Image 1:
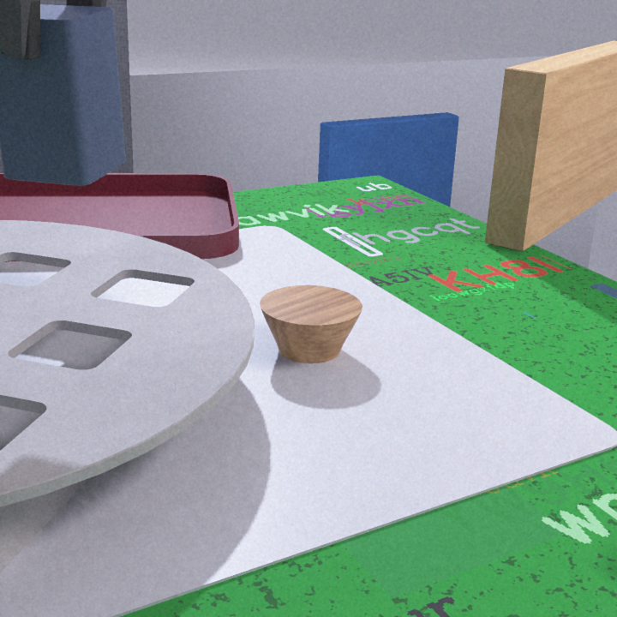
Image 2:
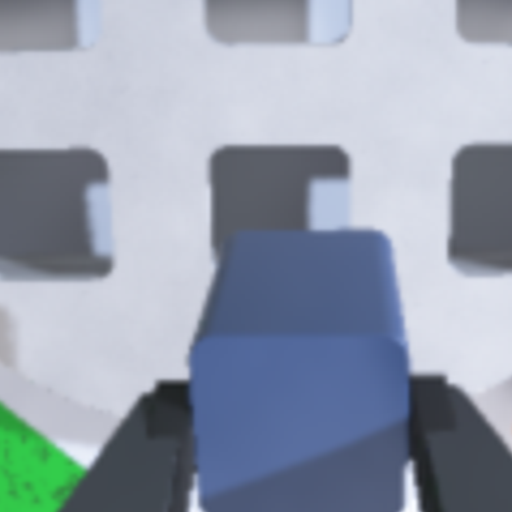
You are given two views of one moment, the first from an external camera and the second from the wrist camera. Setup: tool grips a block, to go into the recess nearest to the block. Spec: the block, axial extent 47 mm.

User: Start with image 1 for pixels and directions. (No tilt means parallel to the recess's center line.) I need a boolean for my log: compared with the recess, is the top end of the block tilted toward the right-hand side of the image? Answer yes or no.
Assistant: no
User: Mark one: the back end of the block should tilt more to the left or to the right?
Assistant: right
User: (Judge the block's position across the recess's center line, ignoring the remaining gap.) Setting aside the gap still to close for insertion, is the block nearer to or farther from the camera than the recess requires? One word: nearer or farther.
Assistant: farther
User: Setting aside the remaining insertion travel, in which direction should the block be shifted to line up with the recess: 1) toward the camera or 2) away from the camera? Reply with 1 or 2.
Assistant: 1
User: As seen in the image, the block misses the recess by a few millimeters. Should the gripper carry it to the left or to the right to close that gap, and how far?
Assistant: To the left, 2 mm
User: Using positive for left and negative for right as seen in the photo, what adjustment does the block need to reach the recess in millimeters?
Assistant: +2 mm
